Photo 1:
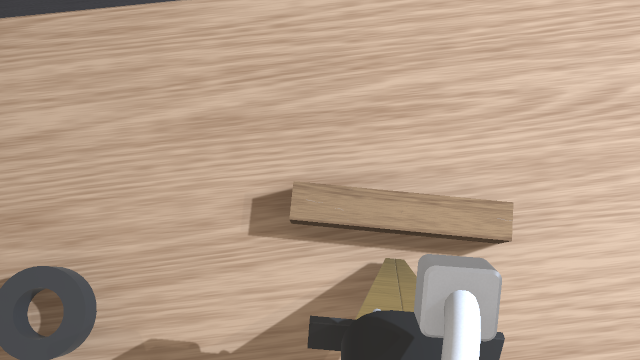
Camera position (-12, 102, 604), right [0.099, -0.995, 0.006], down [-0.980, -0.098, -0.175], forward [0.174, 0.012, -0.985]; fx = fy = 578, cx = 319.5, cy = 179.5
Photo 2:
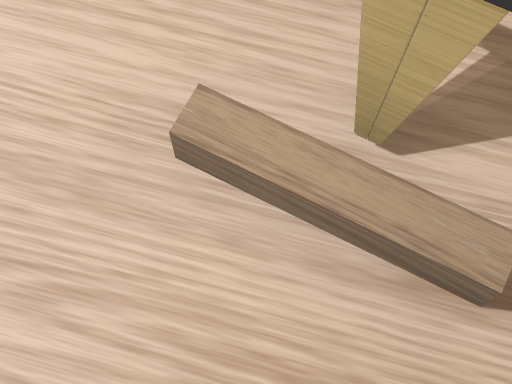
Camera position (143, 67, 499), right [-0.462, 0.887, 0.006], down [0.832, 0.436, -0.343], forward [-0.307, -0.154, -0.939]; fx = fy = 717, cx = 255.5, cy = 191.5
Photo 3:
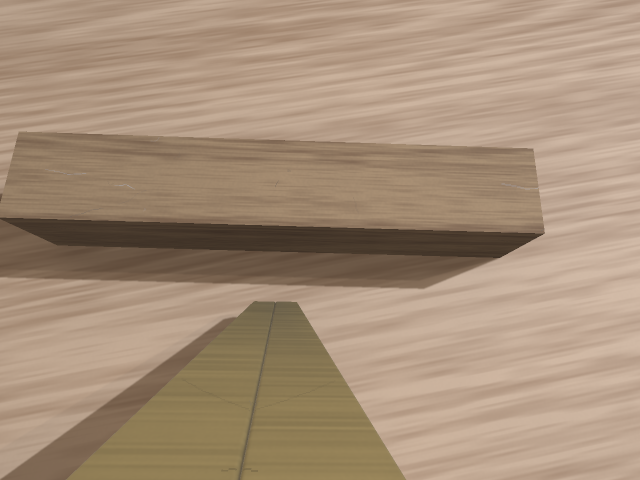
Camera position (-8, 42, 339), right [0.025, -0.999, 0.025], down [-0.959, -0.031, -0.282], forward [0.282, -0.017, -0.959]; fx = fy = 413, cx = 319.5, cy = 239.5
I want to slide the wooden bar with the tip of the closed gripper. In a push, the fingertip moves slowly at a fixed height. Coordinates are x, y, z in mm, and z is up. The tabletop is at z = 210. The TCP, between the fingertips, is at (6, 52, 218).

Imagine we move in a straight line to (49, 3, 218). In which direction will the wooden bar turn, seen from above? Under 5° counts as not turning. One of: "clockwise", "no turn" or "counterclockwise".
counterclockwise
